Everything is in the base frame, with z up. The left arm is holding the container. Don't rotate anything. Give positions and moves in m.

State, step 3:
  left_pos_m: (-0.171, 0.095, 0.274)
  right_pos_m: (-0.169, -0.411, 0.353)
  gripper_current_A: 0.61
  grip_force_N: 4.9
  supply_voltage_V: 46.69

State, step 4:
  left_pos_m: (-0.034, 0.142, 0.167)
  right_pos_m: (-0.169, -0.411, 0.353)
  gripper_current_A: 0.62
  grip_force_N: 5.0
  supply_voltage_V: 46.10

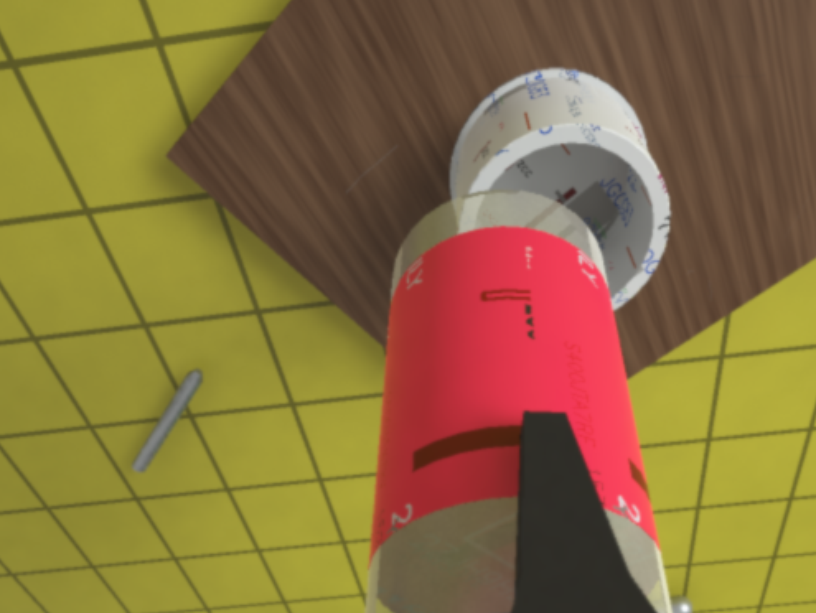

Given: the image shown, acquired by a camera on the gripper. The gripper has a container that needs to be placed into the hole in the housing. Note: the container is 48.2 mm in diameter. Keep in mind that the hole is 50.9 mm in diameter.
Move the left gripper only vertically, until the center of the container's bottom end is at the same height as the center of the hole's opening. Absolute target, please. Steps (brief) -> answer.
Now at (-0.034, 0.142, 0.167)
Move by (0.000, 0.000, -0.042)
x: -0.034 + 0.000 = -0.034
y: 0.142 + 0.000 = 0.142
z: 0.167 - 0.042 = 0.125
Final answer: (-0.034, 0.142, 0.125)
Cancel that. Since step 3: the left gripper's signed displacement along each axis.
(0.137, 0.047, -0.107)
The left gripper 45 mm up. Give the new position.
(-0.034, 0.142, 0.212)
